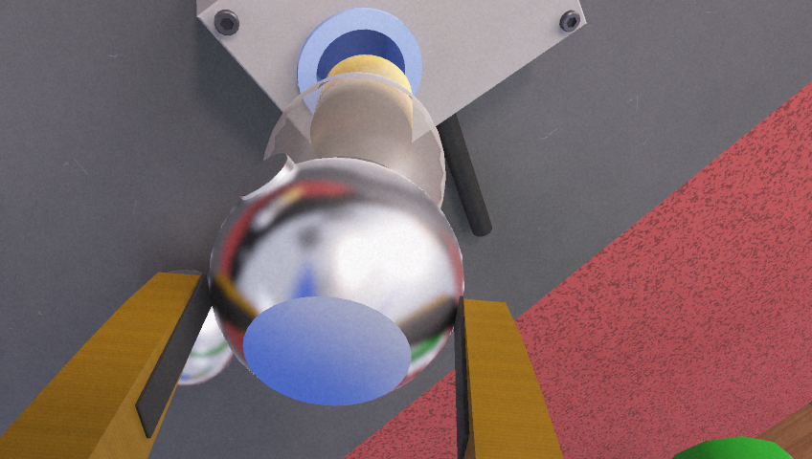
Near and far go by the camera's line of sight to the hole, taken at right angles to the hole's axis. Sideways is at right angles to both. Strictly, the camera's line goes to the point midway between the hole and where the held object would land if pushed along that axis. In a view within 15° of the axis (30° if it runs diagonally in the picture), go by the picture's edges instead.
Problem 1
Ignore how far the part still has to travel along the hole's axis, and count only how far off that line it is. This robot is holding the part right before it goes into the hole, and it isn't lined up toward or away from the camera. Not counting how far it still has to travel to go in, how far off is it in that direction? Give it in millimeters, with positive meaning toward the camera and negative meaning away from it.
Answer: -3.0 mm
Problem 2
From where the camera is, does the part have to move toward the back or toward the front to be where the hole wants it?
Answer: front
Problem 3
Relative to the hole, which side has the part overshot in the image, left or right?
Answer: Left
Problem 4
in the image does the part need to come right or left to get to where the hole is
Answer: right
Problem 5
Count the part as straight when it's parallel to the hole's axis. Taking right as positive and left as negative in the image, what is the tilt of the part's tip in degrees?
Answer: 15°
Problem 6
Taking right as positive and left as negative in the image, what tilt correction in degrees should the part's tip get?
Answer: -15°
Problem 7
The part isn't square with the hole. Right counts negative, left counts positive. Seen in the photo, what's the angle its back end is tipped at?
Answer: 15°
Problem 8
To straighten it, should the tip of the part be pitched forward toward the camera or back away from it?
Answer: The tip should be pitched forward toward the camera.
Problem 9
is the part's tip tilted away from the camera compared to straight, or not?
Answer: yes
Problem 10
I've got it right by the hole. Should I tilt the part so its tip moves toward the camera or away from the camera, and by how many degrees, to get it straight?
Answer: Tip toward the camera, 9°
